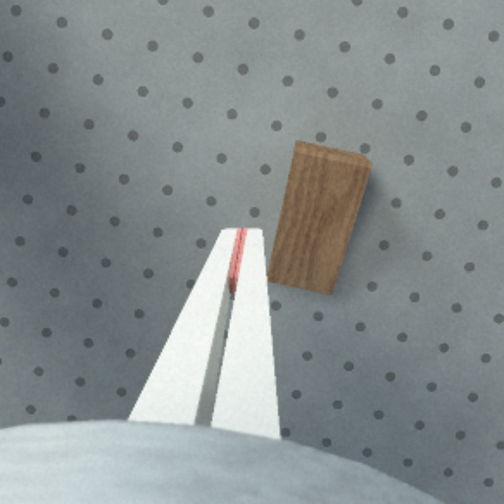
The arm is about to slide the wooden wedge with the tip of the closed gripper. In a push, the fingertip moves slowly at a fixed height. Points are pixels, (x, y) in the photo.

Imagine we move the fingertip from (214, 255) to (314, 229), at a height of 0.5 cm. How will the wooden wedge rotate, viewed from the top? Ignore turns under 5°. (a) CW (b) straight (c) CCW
c
